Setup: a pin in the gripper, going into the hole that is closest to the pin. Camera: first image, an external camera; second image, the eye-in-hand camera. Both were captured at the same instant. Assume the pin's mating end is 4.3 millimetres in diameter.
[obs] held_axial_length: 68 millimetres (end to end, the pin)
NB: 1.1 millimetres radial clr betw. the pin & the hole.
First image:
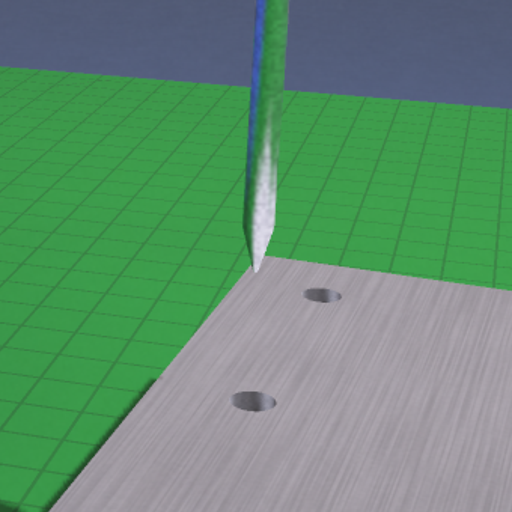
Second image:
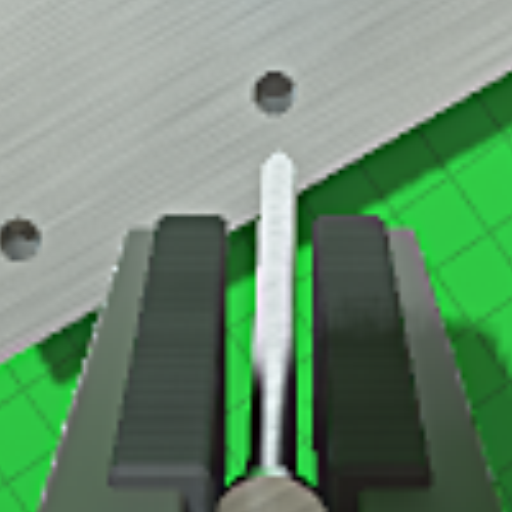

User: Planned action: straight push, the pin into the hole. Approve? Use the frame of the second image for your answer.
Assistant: Yes. It's lined up and straight, so guide it straight in.
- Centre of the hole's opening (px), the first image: (252, 401)
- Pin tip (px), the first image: (255, 271)
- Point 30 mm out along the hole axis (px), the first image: (264, 196)
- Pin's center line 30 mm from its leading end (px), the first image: (269, 53)
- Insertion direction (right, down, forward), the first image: [-0.02, 0.95, 0.30]
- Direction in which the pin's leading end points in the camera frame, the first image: [-0.02, 0.95, 0.30]
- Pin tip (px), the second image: (279, 152)
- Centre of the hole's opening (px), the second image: (275, 93)
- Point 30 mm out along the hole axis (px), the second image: (273, 187)
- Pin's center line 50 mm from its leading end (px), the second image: (273, 387)
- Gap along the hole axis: 19.4 mm
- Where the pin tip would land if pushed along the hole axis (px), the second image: (279, 95)
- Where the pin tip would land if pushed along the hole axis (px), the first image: (247, 401)
